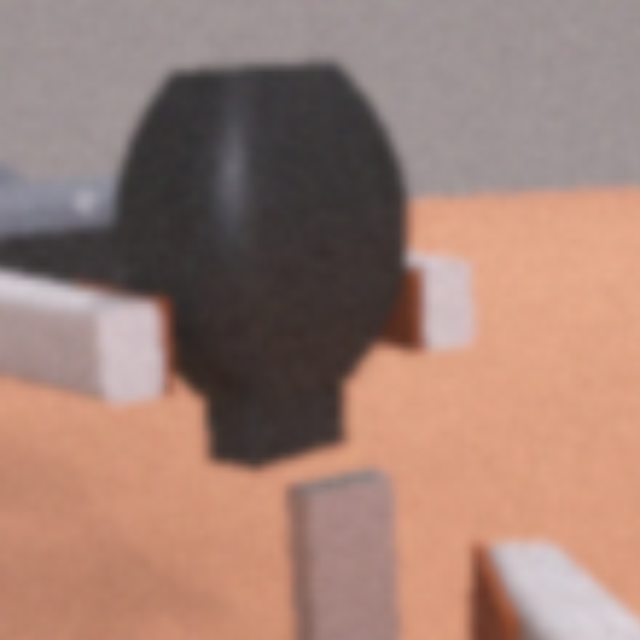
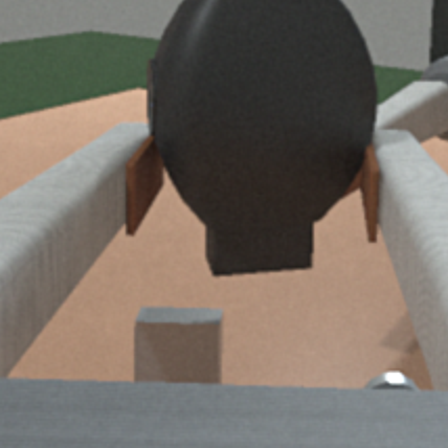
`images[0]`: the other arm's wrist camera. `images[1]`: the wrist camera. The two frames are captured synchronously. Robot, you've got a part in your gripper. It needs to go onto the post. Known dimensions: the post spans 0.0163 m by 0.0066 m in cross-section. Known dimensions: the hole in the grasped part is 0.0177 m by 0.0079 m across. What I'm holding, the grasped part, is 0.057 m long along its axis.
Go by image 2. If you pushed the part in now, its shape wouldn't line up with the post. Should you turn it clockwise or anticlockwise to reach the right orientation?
Turn it clockwise.
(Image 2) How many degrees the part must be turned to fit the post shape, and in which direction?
16° clockwise
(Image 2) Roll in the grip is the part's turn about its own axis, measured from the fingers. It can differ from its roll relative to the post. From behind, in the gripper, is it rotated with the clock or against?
against
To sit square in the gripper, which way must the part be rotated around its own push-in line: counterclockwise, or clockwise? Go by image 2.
It must be rotated clockwise, by 16 degrees.
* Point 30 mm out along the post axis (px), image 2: [181, 166]
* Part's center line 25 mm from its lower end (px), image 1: [268, 287]
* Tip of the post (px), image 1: [339, 480]
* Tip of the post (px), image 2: [179, 315]
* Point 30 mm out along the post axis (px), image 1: [329, 294]
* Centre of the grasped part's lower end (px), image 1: [278, 452]
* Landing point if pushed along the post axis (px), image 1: [281, 505]
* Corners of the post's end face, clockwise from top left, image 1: [285, 485], [370, 467], [393, 475], [306, 493]
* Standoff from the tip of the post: 8.2 mm
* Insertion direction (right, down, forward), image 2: [-0.03, 0.99, 0.12]
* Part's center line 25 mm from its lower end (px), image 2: [260, 143]
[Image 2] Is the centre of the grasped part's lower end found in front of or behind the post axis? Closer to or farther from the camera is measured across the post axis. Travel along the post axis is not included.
Behind
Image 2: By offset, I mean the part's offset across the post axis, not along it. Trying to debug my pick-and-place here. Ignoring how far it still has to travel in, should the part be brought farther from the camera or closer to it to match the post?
Closer
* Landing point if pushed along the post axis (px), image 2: [257, 301]
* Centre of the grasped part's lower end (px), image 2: [258, 263]
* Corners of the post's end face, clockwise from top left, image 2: [141, 306], [223, 308], [219, 324], [134, 321]
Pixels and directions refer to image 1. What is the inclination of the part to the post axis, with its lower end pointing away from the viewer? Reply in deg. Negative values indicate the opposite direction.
0
